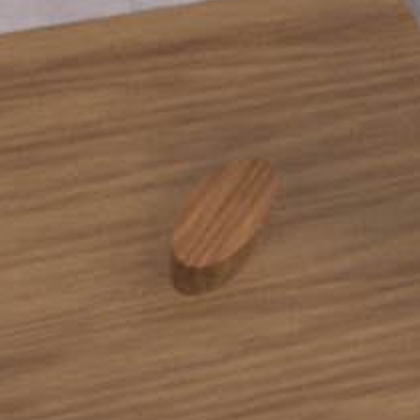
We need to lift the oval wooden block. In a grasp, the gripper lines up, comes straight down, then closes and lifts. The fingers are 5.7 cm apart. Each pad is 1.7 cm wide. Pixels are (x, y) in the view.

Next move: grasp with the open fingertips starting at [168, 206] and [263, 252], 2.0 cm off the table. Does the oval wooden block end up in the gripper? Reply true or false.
true
